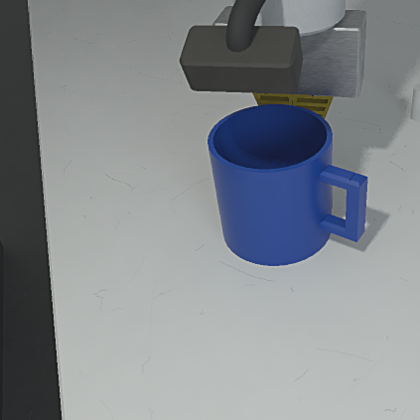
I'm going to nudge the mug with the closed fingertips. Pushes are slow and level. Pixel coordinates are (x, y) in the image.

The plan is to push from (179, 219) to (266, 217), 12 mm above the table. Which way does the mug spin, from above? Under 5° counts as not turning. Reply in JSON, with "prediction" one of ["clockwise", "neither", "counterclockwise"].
{"prediction": "neither"}
